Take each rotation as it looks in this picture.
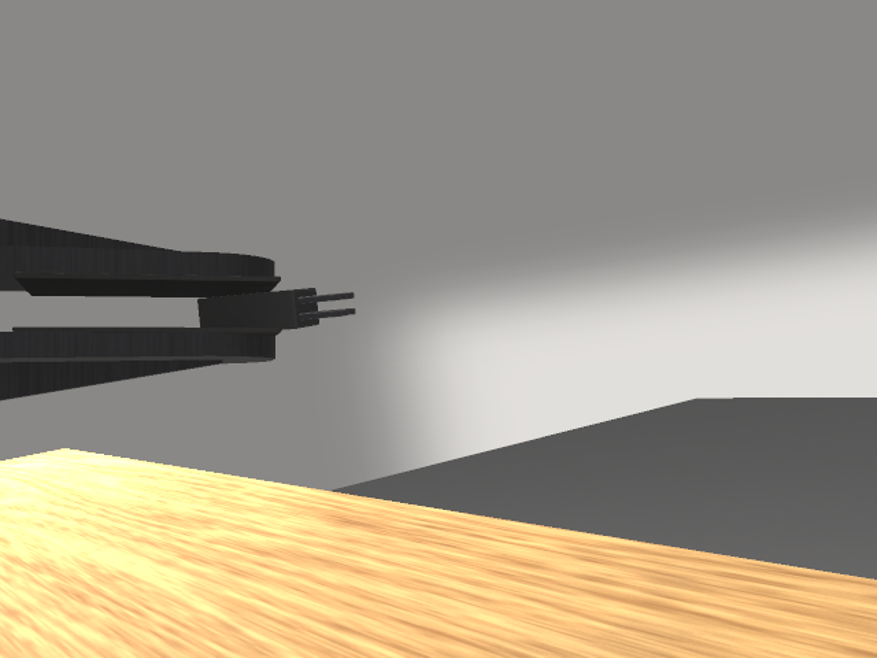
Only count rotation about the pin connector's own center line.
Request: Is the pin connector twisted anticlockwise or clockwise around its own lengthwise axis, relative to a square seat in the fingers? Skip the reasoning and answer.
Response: anticlockwise
